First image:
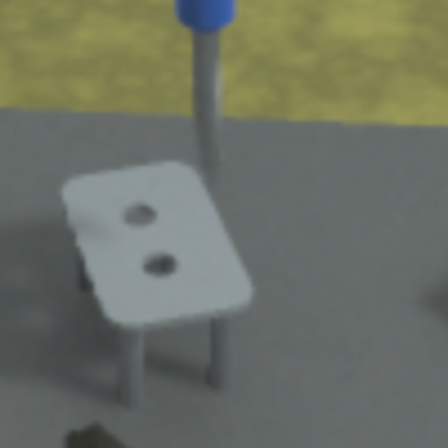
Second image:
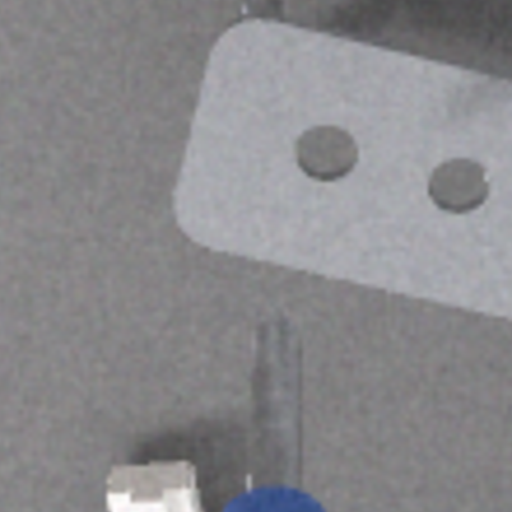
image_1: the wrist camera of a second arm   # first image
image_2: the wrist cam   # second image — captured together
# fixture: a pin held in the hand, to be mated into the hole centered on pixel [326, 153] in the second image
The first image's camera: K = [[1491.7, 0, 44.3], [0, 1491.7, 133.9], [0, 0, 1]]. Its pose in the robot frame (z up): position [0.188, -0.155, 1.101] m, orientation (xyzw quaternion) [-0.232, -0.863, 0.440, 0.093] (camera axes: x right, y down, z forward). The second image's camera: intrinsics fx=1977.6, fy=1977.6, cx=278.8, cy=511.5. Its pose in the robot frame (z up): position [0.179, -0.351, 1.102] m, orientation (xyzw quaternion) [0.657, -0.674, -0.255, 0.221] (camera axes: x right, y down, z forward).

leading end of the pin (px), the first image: [209, 193]
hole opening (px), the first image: [159, 264]
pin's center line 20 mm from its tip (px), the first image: [207, 107]
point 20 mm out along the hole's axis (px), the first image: [159, 186]
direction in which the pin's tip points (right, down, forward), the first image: [0.08, 0.81, 0.58]
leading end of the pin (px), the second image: [277, 302]
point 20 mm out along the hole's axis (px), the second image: [323, 246]
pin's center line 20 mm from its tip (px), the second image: [276, 406]
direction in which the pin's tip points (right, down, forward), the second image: [0.00, -0.61, 0.79]
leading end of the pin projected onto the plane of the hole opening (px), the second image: [282, 214]
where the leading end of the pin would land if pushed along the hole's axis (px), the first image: [207, 265]

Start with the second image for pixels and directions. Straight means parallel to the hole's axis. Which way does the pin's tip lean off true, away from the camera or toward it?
Away

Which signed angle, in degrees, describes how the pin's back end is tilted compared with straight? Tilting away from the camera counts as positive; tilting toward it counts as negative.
-2°

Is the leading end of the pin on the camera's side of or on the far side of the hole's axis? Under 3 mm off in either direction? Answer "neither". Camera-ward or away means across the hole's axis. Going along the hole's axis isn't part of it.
far side

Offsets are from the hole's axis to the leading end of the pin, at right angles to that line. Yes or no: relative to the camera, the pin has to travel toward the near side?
Yes

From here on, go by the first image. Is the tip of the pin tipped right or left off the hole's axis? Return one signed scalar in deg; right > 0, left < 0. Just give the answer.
2

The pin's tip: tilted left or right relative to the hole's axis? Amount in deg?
2° right
